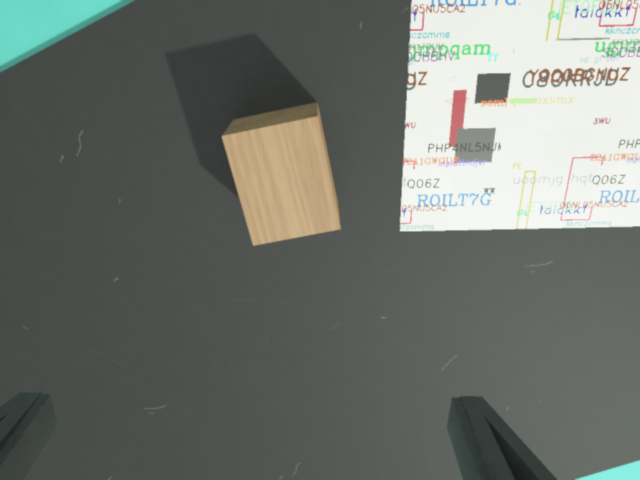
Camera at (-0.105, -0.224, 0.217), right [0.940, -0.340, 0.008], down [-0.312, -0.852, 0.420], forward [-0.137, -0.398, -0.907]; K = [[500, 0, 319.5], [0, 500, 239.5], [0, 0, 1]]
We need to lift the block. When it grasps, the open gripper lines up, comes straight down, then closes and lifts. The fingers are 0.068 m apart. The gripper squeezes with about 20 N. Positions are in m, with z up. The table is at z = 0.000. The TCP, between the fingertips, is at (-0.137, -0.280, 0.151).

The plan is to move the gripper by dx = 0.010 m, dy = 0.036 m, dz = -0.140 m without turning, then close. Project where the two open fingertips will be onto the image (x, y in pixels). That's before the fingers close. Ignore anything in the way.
(194, 78) and (366, 81)

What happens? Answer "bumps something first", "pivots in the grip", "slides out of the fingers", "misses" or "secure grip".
misses
